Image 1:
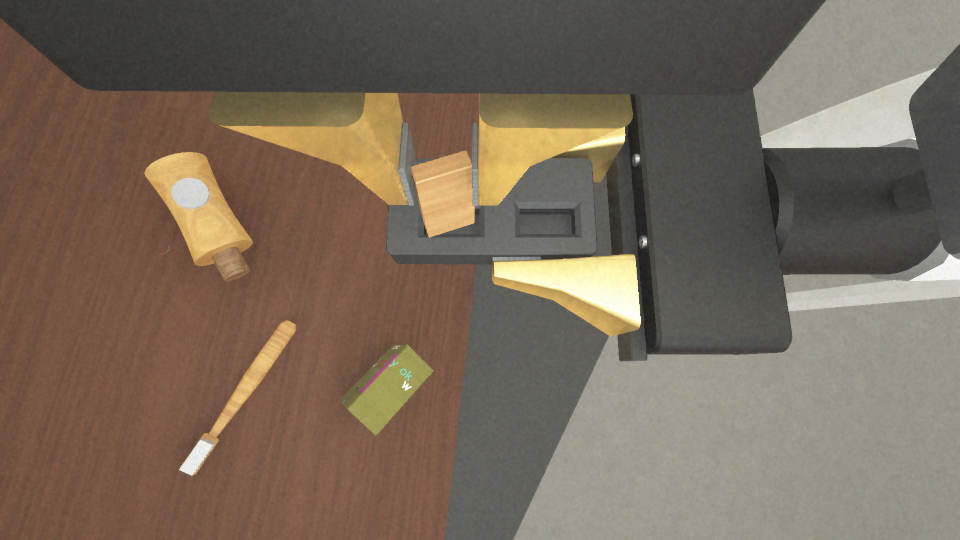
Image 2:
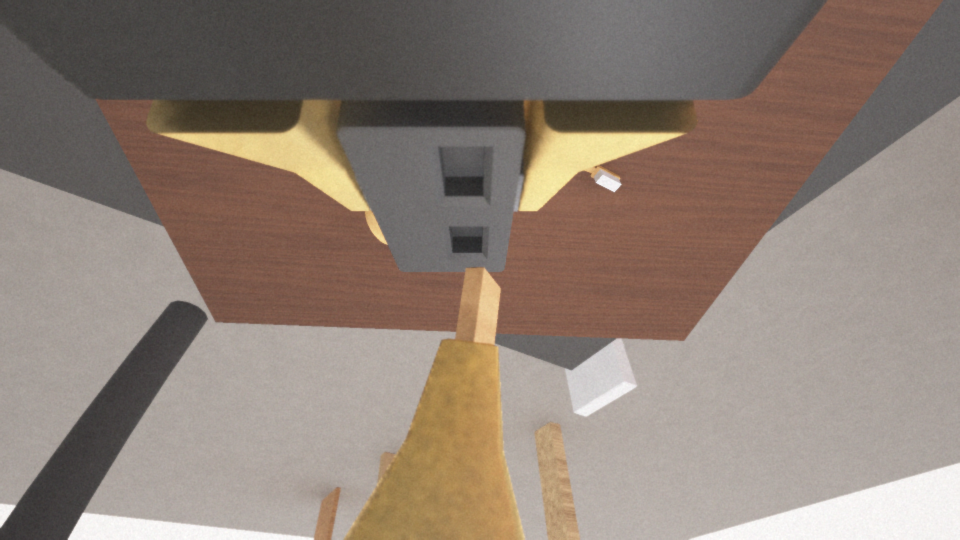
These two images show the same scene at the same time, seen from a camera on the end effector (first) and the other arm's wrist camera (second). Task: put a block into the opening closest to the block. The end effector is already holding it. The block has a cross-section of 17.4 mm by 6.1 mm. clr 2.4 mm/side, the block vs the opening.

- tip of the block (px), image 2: [484, 277]
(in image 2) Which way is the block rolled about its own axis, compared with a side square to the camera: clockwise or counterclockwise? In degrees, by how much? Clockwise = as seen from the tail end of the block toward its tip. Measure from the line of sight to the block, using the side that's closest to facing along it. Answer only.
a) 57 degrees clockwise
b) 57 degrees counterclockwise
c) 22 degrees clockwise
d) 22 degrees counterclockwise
d
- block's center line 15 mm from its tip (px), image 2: [478, 321]
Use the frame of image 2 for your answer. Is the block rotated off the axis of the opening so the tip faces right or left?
right
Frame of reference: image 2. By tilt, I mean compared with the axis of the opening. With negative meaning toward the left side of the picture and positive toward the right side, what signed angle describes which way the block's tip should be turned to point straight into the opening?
-7°
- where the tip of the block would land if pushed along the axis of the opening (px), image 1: [451, 233]
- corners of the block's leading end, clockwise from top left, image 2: [467, 267], [483, 266], [499, 287], [484, 287]
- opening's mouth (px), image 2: [466, 244]
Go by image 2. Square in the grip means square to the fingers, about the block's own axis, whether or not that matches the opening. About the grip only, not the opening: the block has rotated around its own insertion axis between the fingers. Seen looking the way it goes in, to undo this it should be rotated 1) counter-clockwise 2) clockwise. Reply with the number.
2
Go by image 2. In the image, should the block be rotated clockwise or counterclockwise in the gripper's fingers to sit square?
clockwise
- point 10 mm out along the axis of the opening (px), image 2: [466, 272]
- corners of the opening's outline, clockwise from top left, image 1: [423, 206], [479, 206], [479, 232], [423, 232]
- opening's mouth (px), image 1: [451, 219]
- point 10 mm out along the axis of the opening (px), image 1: [449, 210]
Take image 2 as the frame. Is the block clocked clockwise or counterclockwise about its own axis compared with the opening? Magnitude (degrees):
20 degrees counterclockwise
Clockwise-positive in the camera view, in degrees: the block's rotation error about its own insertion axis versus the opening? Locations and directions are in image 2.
-20°
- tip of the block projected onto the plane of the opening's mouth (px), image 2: [484, 244]
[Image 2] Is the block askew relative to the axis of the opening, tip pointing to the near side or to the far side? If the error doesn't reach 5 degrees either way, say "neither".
neither
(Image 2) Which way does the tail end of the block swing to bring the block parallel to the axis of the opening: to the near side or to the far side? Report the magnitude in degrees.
1 degree to the far side
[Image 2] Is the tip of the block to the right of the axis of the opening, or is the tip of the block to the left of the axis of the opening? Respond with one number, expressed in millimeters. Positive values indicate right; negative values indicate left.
6
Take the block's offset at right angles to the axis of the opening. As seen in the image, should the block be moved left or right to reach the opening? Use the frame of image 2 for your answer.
Left
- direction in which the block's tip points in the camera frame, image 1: [-0.01, 0.34, 0.94]
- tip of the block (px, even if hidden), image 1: [449, 223]
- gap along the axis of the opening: 12 mm
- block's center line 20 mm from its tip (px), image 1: [445, 195]
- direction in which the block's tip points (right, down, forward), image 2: [0.13, -0.91, 0.38]
